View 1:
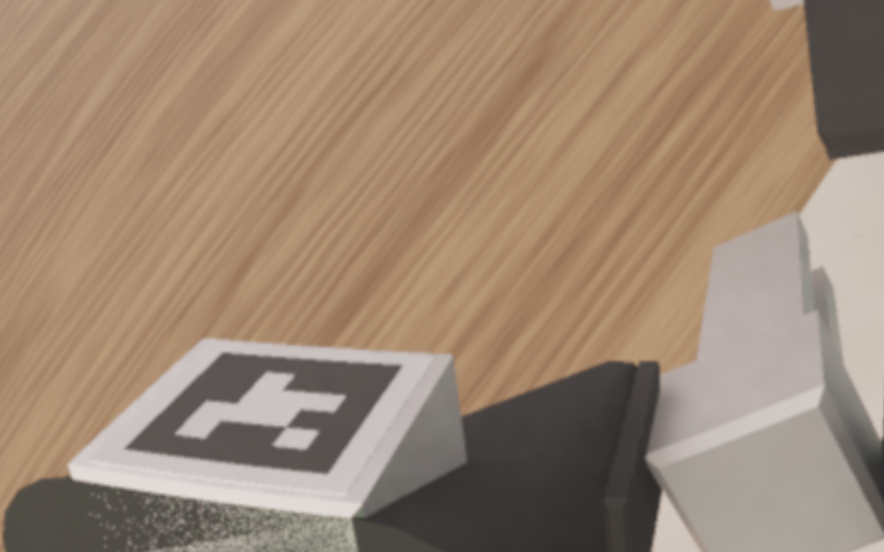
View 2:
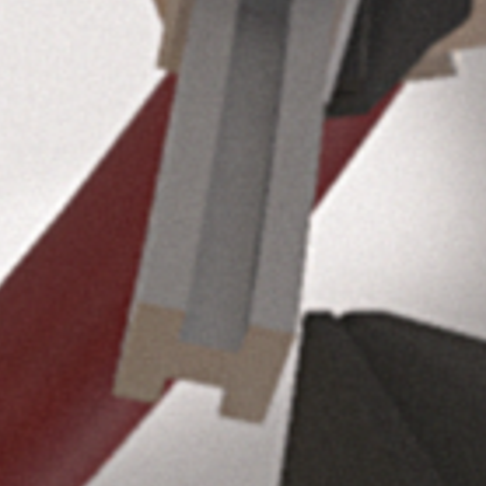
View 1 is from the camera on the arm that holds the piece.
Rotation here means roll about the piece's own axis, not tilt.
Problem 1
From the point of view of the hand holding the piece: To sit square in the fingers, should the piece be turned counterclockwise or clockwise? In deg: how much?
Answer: 25° clockwise

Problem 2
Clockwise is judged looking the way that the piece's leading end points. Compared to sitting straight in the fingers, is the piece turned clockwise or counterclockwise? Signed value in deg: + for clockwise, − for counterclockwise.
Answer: -25

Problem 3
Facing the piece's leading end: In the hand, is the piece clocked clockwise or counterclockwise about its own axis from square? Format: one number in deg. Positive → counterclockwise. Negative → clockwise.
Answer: -25
